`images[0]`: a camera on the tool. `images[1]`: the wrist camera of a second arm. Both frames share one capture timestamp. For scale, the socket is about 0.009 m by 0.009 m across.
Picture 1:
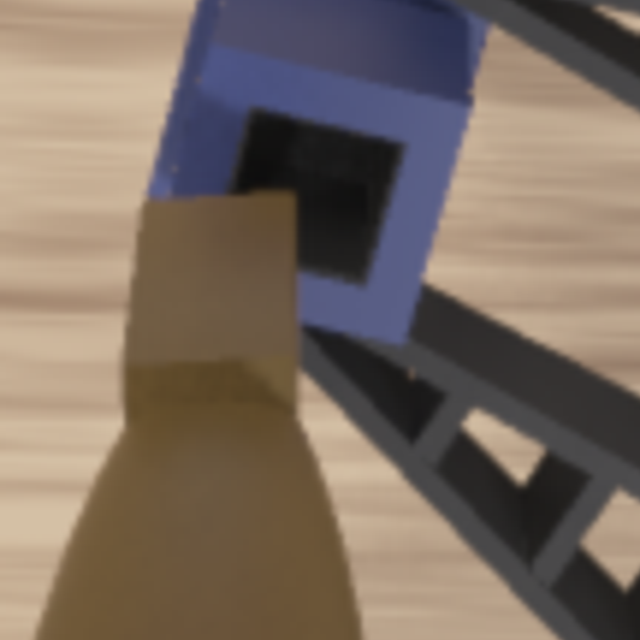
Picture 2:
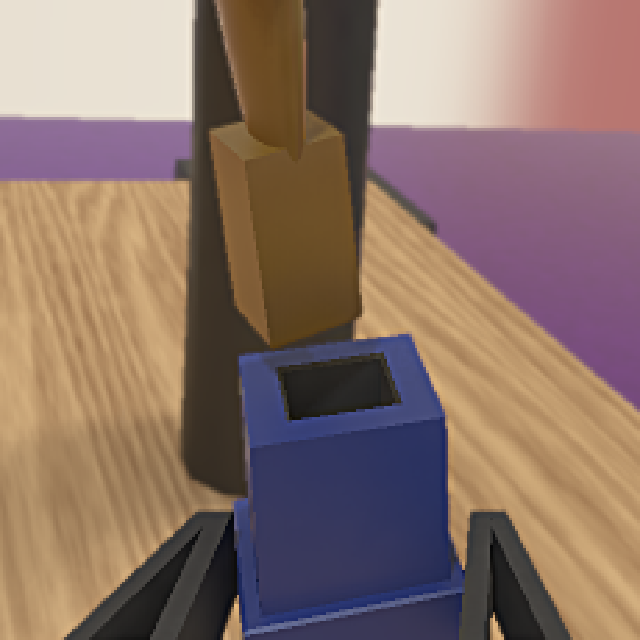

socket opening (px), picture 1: (308, 197)
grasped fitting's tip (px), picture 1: (222, 258)
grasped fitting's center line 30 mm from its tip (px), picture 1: (201, 587)
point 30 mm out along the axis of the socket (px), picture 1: (277, 449)
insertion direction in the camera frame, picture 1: [-0.07, -0.23, 0.97]
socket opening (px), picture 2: (337, 384)
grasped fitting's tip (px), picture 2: (299, 313)
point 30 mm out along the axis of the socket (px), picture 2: (323, 53)
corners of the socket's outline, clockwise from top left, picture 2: (281, 368), (379, 354), (397, 402), (290, 418)
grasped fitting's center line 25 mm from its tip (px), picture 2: (264, 49)
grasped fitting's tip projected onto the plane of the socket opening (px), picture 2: (301, 367)
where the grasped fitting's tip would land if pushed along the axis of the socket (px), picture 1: (229, 221)

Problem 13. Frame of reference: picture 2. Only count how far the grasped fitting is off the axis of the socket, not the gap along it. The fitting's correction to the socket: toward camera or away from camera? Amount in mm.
Toward camera, 3.9 mm.

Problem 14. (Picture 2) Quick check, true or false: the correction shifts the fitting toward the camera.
True

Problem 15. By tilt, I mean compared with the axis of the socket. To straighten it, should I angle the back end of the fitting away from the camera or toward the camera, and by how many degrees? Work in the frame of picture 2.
Away from the camera, 4 degrees

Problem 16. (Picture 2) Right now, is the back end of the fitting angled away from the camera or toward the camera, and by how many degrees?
Toward the camera, 4 degrees

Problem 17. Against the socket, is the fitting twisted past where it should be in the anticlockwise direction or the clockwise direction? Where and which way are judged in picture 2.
anticlockwise

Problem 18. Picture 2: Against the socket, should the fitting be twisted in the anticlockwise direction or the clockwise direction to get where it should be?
clockwise

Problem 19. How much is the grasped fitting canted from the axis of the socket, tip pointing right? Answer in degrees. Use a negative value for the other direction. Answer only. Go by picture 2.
4

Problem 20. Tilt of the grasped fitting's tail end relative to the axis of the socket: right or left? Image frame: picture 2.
left

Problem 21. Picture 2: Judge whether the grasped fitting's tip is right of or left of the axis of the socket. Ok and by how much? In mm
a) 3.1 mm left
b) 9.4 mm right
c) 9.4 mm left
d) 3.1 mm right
a

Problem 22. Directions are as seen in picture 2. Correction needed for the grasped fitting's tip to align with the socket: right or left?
right

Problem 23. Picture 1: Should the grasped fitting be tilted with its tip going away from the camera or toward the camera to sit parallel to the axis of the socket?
away
